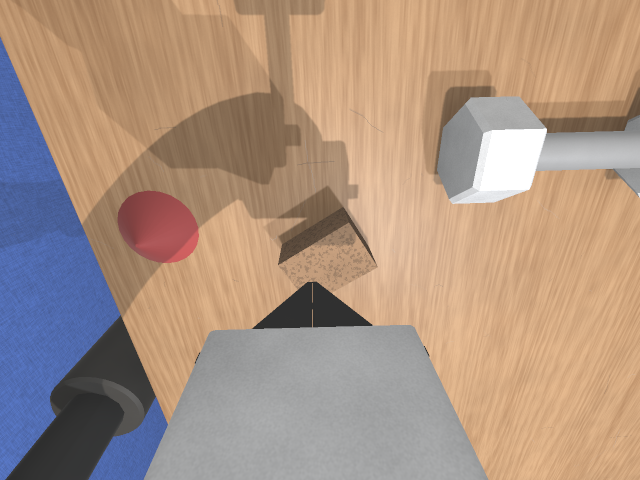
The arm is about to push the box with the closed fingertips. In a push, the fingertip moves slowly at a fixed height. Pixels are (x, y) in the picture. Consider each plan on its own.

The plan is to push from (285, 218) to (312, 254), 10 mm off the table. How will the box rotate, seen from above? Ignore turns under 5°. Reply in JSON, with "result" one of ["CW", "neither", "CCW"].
{"result": "CCW"}

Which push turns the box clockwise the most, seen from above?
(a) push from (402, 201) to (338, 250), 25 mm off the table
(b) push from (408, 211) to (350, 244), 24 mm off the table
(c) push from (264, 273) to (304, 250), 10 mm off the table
(c)

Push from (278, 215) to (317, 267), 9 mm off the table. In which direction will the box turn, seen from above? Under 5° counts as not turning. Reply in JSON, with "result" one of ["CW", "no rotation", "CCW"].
{"result": "CCW"}

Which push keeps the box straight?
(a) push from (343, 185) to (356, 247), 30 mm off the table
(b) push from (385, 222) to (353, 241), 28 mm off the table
(b)
